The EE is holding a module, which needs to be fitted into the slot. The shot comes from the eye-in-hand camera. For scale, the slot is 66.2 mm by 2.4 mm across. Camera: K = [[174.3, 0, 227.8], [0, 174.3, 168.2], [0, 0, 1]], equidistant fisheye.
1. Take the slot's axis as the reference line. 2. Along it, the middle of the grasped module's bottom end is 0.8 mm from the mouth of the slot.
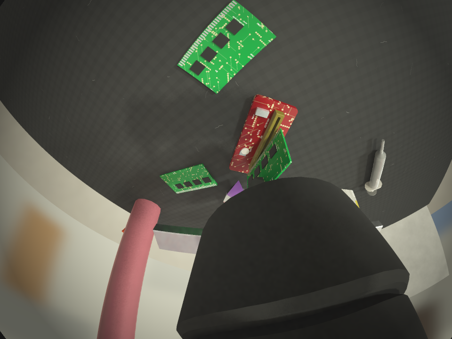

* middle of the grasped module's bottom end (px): (262, 153)
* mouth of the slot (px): (265, 146)
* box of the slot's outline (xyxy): [252, 117, 280, 170]
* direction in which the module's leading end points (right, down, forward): [0.04, -0.74, 0.67]
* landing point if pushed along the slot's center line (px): (262, 153)
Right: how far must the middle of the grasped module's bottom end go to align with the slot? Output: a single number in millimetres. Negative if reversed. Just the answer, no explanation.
3.3
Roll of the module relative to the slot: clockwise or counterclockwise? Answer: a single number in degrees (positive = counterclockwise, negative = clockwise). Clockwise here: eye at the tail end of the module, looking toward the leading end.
-7
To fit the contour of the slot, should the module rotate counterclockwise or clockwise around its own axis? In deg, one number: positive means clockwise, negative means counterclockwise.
-7
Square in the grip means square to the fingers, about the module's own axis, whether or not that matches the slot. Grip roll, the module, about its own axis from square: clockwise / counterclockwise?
clockwise
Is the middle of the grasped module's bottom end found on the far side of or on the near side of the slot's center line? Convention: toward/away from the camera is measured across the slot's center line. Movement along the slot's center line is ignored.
far side
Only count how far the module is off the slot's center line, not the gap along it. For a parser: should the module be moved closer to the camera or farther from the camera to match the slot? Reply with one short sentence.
It should be moved closer to the camera.
